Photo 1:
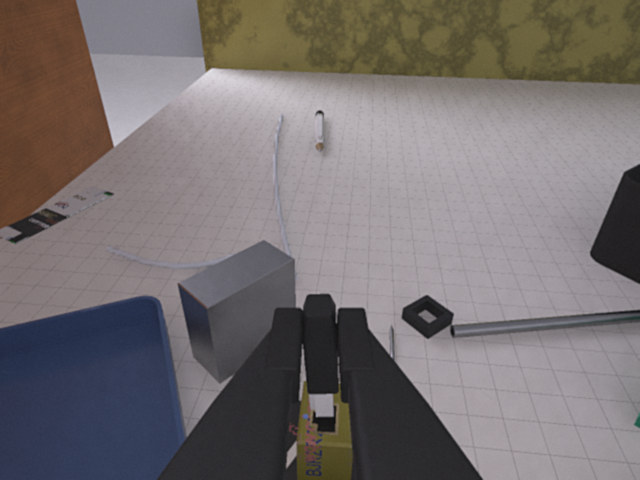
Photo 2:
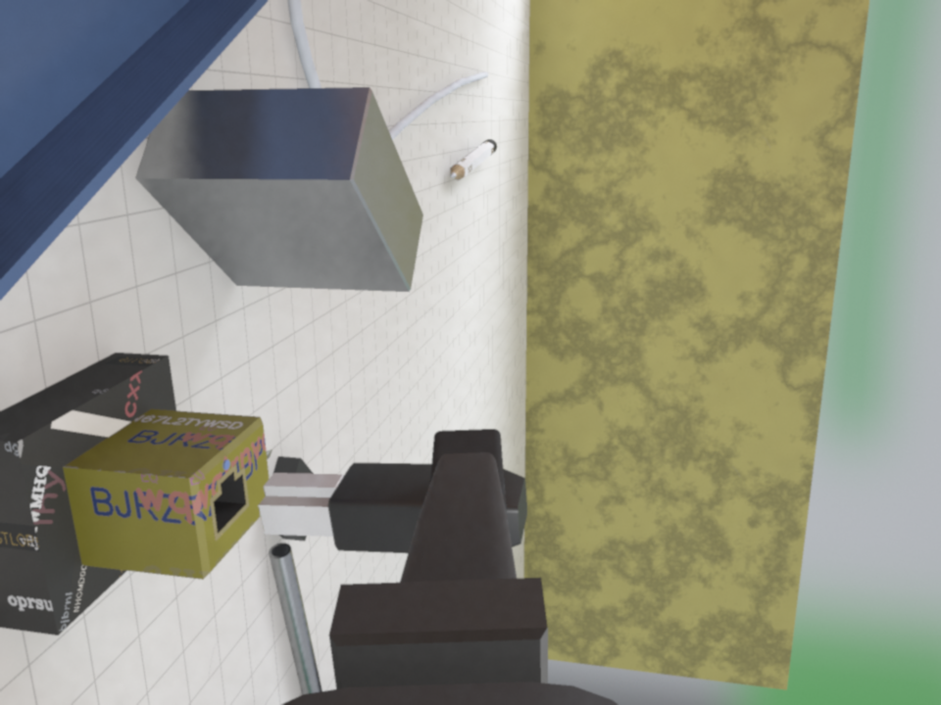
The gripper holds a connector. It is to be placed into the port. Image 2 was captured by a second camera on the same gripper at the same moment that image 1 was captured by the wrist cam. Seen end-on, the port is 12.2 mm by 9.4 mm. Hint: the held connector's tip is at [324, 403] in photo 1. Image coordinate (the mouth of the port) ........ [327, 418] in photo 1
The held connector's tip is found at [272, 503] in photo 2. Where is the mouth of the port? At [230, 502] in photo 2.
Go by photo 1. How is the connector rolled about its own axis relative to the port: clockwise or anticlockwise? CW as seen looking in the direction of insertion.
anticlockwise
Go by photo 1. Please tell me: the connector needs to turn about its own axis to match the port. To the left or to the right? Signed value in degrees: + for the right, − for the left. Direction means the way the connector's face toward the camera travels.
-4
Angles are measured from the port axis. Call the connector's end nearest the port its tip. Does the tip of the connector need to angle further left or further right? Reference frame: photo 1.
Further left
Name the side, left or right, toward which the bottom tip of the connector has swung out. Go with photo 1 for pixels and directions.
right
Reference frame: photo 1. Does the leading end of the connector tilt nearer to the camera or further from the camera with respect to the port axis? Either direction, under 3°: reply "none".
none
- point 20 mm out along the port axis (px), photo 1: [328, 385]
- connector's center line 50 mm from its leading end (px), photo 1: [318, 305]
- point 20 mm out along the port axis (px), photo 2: [323, 511]
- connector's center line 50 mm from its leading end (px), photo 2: [521, 510]
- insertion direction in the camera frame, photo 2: [-0.98, -0.05, 0.20]
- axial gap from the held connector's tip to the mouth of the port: 9.5 mm
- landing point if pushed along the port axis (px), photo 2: [228, 499]
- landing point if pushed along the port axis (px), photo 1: [324, 418]
